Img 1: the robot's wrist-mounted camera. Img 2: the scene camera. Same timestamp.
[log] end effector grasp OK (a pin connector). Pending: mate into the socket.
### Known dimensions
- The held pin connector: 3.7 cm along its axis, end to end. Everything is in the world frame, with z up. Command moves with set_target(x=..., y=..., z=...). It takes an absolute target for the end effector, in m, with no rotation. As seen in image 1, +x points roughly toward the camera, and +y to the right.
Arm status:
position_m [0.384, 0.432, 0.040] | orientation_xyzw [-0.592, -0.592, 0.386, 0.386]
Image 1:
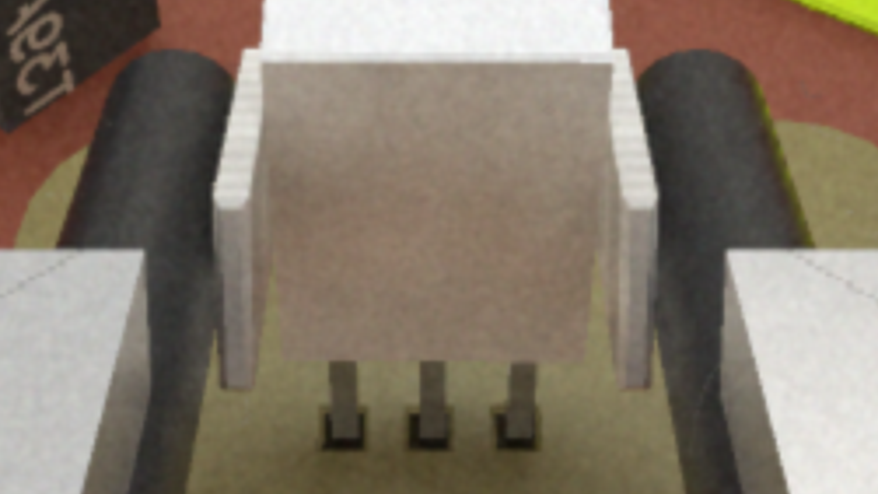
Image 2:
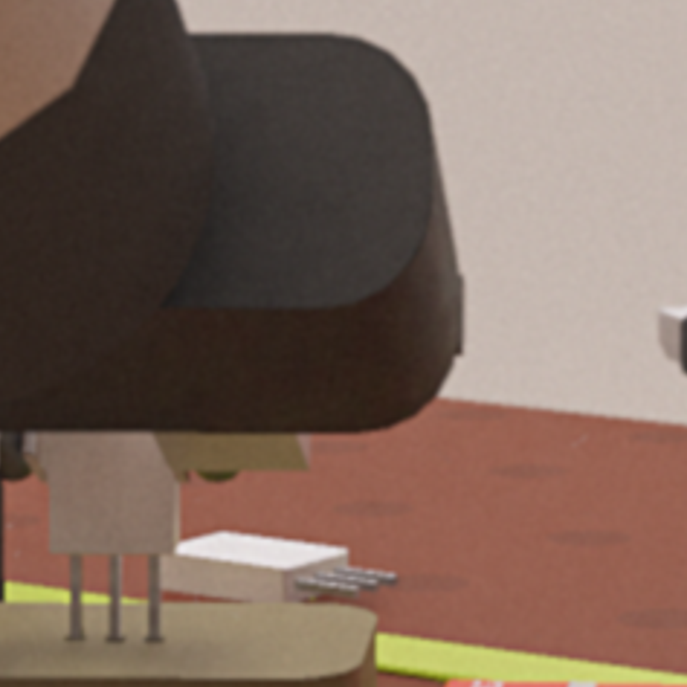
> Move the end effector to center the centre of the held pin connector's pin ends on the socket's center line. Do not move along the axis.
set_target(x=0.384, y=0.432, z=0.040)
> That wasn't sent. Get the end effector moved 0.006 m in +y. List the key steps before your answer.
Now at [0.384, 0.432, 0.040]
Move by [0.000, 0.006, 0.000]
x: 0.384 + 0.000 = 0.384
y: 0.432 + 0.006 = 0.438
z: 0.040 + 0.000 = 0.040
Final answer: set_target(x=0.384, y=0.438, z=0.040)
